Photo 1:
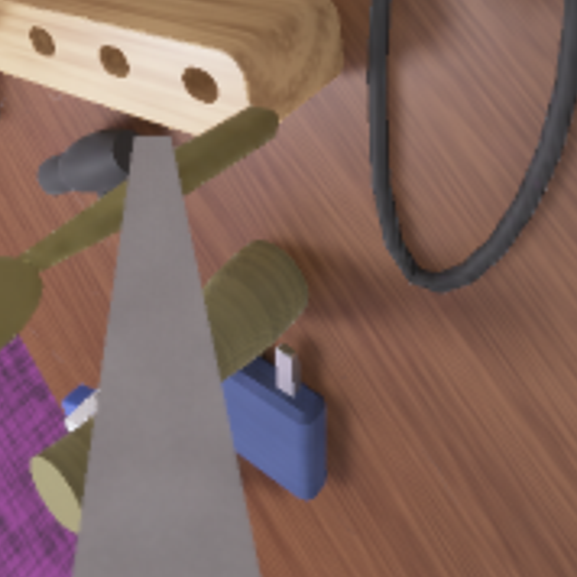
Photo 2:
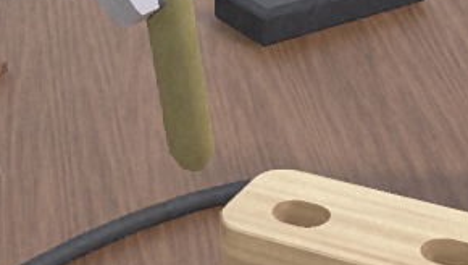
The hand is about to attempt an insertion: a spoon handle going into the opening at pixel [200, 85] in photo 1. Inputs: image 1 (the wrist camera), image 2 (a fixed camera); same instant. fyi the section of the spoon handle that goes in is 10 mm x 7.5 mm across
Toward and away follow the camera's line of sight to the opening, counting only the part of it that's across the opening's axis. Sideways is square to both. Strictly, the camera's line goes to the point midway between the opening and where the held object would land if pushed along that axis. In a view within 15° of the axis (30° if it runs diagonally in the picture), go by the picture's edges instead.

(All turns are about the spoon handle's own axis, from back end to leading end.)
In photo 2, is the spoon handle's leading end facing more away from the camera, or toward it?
away

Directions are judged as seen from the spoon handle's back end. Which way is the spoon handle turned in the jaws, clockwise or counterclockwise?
counterclockwise

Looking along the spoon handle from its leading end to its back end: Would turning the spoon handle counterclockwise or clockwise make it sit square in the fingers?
counterclockwise

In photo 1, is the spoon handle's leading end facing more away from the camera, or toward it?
away
